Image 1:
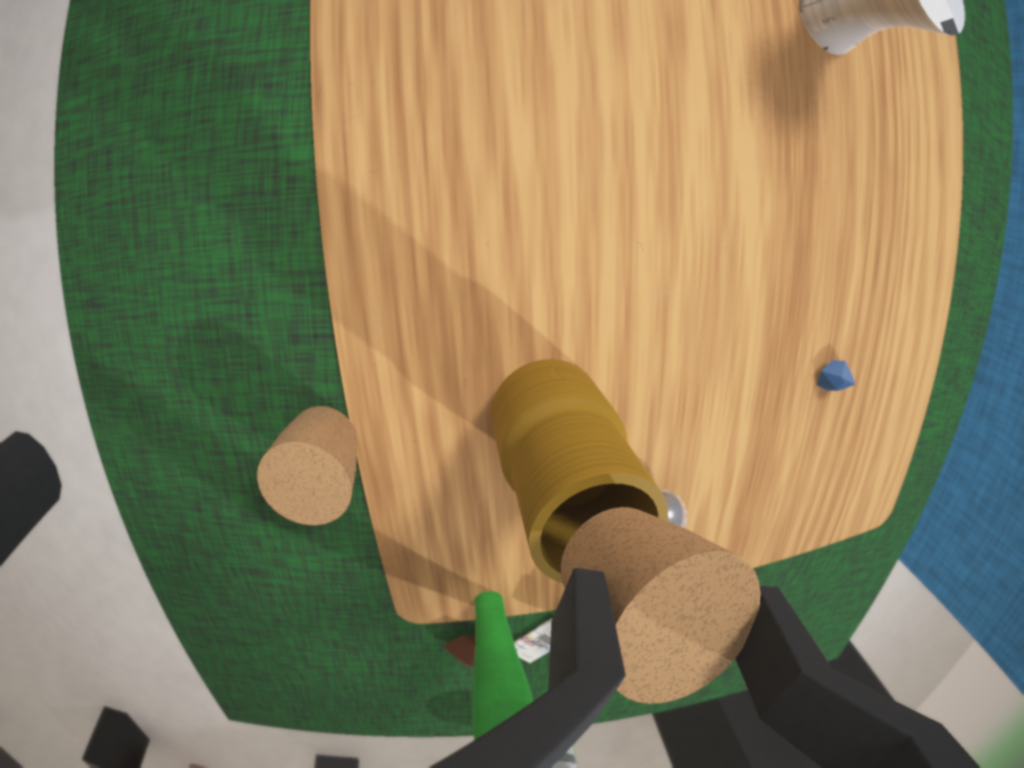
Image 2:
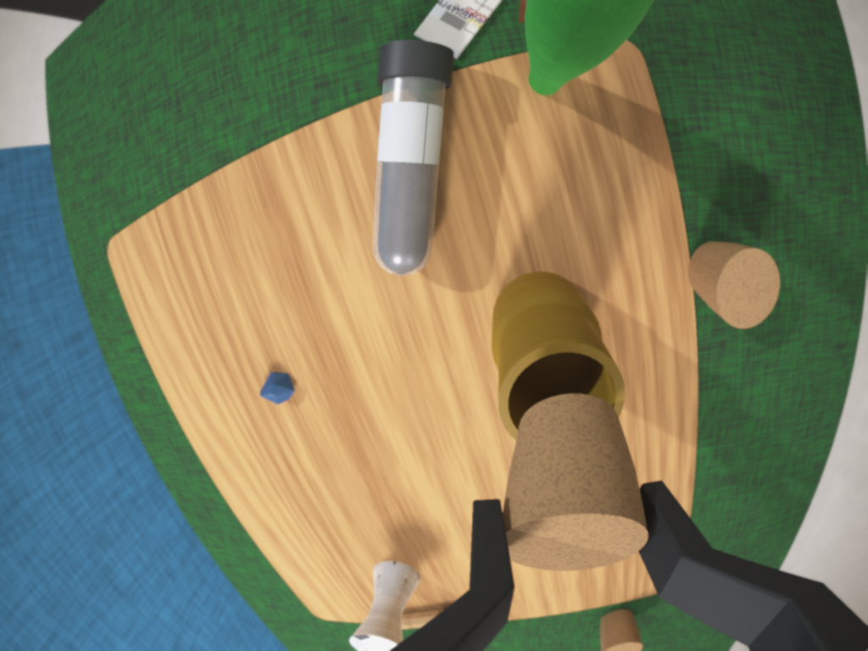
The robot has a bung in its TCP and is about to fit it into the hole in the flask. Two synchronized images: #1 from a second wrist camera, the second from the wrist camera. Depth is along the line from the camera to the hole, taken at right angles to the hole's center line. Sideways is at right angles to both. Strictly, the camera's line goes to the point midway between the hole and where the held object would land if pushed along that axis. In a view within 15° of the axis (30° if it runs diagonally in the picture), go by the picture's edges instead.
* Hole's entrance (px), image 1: (601, 534)
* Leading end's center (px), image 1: (614, 560)
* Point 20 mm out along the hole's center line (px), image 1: (624, 588)
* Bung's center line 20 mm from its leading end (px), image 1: (654, 599)
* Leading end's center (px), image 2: (569, 428)
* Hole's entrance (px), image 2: (562, 402)
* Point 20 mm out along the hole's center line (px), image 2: (572, 443)
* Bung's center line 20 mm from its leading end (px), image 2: (572, 493)
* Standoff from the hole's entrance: 11.4 mm
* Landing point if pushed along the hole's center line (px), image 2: (563, 406)
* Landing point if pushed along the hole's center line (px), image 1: (601, 530)

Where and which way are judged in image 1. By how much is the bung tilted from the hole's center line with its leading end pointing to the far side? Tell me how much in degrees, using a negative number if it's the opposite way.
+12.7

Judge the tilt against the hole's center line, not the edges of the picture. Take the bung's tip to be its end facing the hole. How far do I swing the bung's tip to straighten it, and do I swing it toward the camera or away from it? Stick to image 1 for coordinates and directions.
12.7°, toward the camera

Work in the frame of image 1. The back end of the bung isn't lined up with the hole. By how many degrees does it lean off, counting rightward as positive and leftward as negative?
+12.2°

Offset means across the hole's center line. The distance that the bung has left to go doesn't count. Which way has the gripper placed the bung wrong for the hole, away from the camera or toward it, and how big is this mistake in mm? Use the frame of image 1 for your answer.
Toward the camera, 1.2 mm.

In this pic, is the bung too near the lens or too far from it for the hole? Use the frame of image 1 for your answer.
Too near

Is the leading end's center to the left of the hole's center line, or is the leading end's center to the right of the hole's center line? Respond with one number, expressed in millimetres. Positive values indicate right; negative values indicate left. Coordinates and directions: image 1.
+0.4

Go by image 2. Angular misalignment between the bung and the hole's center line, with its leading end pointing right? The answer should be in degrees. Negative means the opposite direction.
+7.8

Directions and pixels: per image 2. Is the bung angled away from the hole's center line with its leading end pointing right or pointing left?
Right
